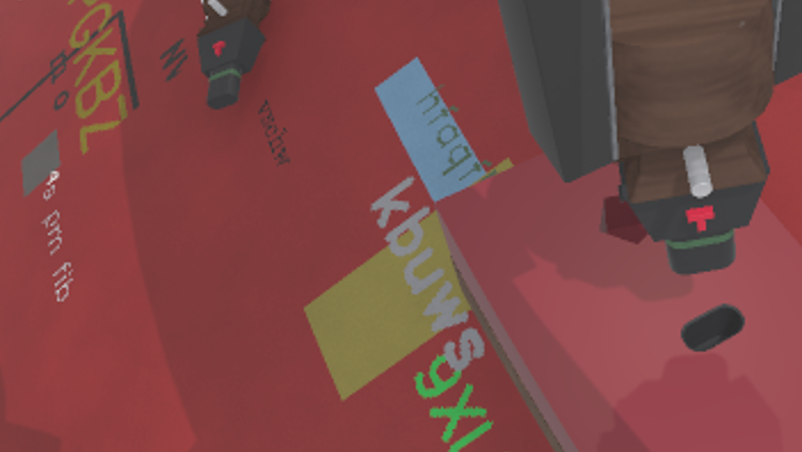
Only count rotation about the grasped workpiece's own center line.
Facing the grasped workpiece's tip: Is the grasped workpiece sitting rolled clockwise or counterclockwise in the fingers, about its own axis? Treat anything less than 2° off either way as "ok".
counterclockwise
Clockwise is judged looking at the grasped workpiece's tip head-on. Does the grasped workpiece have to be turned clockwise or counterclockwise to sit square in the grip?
clockwise
